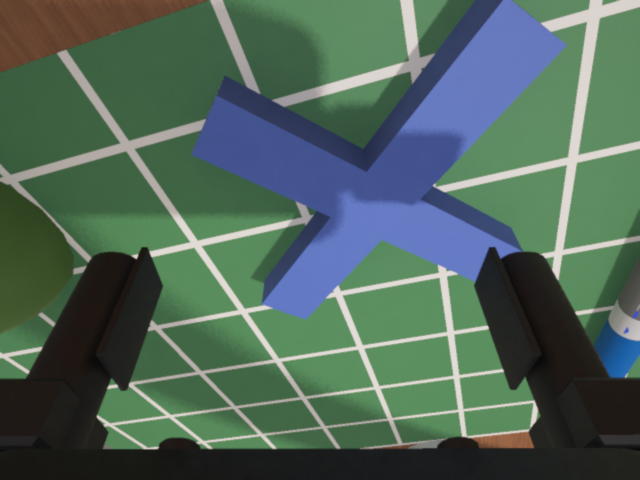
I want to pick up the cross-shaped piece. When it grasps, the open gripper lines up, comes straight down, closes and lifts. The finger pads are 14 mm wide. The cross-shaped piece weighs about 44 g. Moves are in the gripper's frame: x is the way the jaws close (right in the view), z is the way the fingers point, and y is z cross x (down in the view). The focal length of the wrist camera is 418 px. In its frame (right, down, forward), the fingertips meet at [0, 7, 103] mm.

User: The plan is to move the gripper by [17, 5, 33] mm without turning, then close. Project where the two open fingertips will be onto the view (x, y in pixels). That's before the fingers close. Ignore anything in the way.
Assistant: [244, 199] and [500, 199]

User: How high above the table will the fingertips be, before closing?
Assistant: 7 mm

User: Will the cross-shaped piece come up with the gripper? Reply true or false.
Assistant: true

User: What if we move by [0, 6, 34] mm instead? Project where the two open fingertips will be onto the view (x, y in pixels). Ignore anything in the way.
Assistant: [191, 197] and [445, 197]

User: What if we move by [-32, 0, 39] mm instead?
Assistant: [88, 175] and [343, 175]
